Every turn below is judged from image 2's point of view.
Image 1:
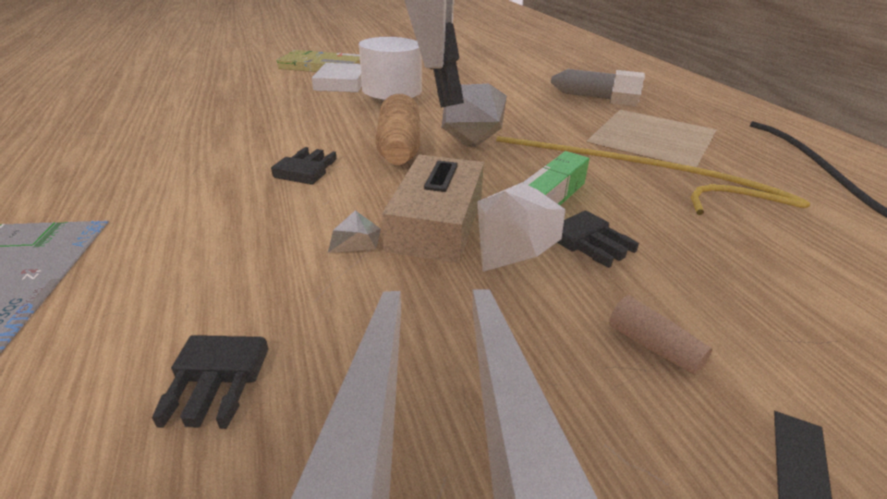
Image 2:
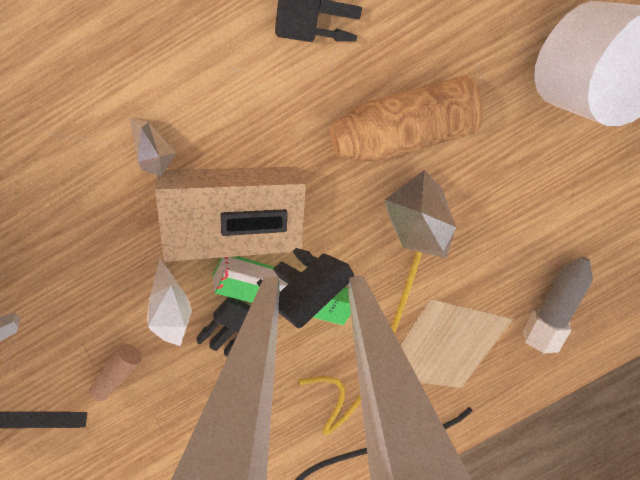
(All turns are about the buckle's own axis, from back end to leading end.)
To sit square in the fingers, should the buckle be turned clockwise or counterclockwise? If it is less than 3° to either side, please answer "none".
Clockwise

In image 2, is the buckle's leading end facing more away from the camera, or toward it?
Away
